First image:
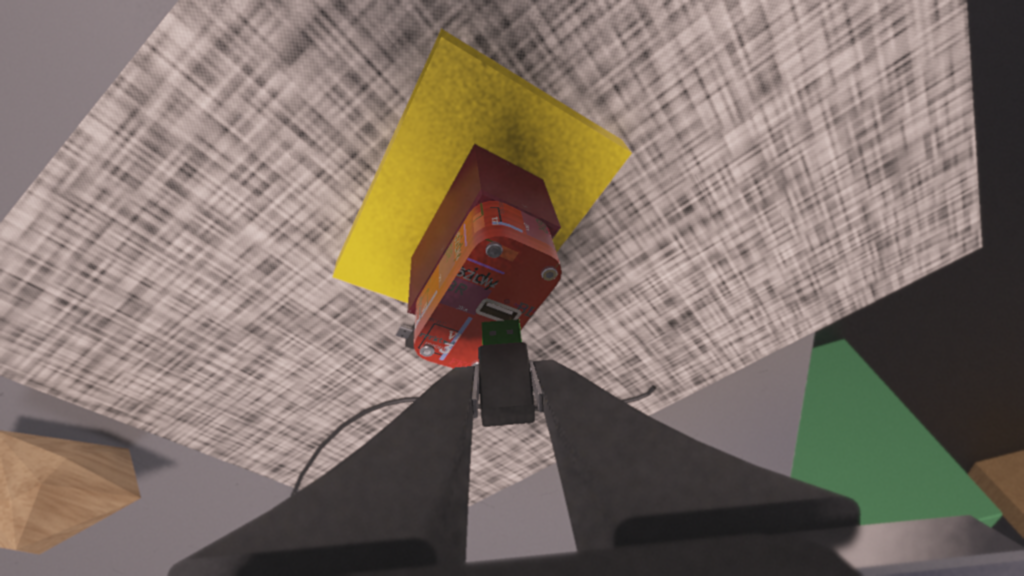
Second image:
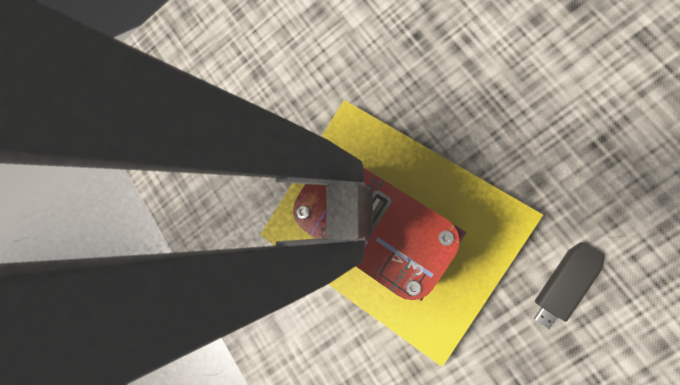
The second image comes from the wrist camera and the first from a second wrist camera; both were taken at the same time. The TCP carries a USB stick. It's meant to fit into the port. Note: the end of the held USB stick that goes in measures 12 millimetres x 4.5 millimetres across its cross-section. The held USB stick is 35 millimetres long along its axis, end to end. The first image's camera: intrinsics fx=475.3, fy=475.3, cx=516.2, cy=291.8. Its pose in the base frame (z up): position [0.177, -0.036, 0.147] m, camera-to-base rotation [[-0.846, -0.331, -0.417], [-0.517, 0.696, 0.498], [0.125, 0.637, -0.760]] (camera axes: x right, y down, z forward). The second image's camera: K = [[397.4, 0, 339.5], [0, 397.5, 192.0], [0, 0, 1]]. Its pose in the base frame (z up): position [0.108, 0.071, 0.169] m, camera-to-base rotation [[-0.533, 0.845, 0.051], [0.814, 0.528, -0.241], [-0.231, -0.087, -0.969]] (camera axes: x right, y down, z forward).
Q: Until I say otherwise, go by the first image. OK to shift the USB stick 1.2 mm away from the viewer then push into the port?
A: Not yet. Tilt the USB stick's rear end 2 deg to the right, pivoting on its leading end. Turn it 33 deg clockwise, as seen from its rear end. Then make that move, and slide it straight in.

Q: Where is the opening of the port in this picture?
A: (498, 311)

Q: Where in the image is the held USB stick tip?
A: (500, 325)

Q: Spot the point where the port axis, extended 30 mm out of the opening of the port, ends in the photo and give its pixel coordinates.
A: (509, 382)

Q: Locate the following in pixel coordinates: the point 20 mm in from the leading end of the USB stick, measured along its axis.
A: (504, 373)

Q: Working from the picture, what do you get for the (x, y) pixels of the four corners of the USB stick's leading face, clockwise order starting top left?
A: (481, 321), (519, 318), (519, 328), (482, 331)

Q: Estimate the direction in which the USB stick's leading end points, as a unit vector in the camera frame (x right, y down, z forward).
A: [-0.08, -0.63, 0.77]

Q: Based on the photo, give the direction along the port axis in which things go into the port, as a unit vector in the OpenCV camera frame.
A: [-0.13, -0.64, 0.76]

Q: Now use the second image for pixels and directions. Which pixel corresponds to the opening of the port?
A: (373, 211)

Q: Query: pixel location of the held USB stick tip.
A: (366, 211)

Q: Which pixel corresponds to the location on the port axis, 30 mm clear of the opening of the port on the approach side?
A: (357, 207)

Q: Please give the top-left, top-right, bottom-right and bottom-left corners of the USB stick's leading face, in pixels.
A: (359, 193), (372, 193), (373, 229), (359, 229)

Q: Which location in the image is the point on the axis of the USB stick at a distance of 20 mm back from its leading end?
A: (354, 211)

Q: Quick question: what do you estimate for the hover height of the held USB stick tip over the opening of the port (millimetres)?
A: 7.5 mm

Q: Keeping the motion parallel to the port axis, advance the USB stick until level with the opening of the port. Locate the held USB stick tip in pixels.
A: (369, 212)

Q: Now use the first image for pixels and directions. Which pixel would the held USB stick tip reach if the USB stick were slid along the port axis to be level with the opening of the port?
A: (498, 309)
